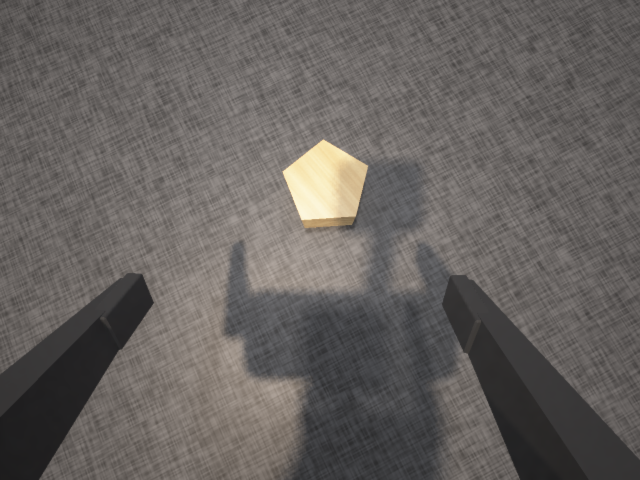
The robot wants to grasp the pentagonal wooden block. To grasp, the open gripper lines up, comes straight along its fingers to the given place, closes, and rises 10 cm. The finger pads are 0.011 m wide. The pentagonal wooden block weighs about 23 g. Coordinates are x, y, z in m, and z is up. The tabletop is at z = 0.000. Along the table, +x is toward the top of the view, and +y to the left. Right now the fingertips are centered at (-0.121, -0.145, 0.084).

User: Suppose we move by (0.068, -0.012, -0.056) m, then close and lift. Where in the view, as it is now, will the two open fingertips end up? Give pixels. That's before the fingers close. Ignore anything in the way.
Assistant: (238, 162) and (420, 161)

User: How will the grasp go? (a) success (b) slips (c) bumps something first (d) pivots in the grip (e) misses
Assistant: b
